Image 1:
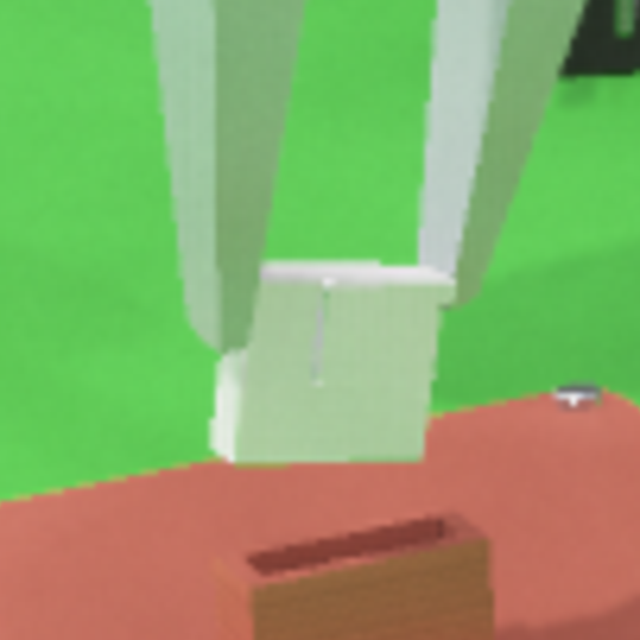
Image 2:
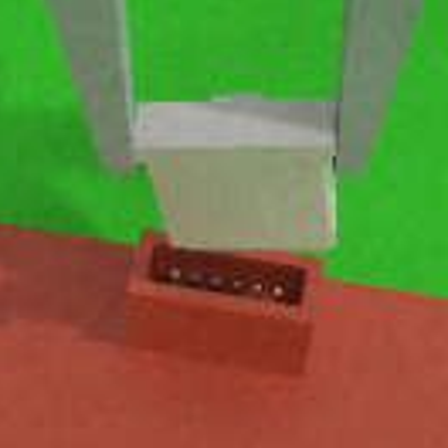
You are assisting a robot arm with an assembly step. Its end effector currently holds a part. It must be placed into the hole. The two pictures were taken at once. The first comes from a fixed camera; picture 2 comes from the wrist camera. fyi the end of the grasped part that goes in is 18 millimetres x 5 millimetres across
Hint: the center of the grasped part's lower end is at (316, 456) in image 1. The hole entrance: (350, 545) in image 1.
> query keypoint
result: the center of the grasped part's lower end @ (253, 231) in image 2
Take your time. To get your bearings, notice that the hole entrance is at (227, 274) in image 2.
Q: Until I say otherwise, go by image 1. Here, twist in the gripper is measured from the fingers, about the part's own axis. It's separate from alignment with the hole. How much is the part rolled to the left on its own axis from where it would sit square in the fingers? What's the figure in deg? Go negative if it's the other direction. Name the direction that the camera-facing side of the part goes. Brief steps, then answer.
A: Across its leading end, its midline runs from (220, 457) to (411, 455)
Square in the fingers, that would run from (225, 460) to (405, 451)
So it's rolled about 7° to the left
Answer: 7

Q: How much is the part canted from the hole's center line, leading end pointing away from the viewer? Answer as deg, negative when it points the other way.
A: -5

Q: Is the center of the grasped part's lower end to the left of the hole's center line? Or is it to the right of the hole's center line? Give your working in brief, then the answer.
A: Leading end at (316, 456), hole at (350, 545)
Gap along the axis ≈ 8.6 mm
Pushed straight in, it lands at (322, 551)
Its miss has a component of 28.1 px to the left
Scale that way ≈ 11.61 px/mm
Offset = 28.1 / 11.61 = 2.4 mm
Answer: left

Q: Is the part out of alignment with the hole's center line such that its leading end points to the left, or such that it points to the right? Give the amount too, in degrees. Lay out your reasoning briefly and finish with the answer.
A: Leading end at (316, 456)
10 mm back along its center line: (330, 341)
If it were straight, that would be at (309, 343)
The difference has a component of 21.2 px to the right
At about 11.89 px/mm, that's 21.2 / 11.89 = 1.8 mm
Its rear end leans asin(1.8 / 10) = 10° that way, so its leading end points to the left
Answer: 10 degrees left

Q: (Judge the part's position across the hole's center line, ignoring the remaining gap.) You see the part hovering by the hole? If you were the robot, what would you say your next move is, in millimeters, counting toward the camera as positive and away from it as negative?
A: -0.9 mm

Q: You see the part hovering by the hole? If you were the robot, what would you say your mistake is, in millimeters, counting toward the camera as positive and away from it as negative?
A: +0.9 mm

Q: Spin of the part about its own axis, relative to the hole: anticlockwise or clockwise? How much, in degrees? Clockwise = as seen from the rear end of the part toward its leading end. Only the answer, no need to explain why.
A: 3 degrees anticlockwise

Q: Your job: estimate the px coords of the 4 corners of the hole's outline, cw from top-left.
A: (239, 556), (436, 515), (461, 535), (262, 576)

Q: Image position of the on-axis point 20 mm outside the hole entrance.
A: (337, 322)

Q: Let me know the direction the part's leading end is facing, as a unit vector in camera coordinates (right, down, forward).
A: [-0.10, 0.91, 0.41]

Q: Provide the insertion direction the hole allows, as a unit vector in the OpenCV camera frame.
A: [0.08, 0.87, 0.48]

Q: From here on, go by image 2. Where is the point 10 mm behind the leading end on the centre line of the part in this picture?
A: (240, 167)

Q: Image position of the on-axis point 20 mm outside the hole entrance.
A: (235, 153)

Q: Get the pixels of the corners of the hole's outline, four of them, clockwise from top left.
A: (154, 242), (307, 268), (301, 307), (145, 280)

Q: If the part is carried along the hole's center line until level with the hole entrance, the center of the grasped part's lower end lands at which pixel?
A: (248, 278)
